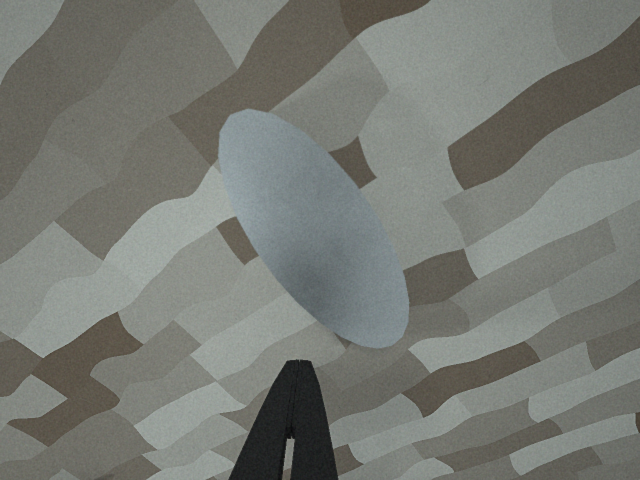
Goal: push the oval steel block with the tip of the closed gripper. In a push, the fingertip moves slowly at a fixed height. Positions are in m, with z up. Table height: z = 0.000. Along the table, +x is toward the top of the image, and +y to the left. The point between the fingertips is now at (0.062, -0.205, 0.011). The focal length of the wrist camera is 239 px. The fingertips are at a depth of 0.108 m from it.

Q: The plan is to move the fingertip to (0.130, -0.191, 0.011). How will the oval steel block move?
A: It slides, and turns clockwise by about 10° (seen from above).
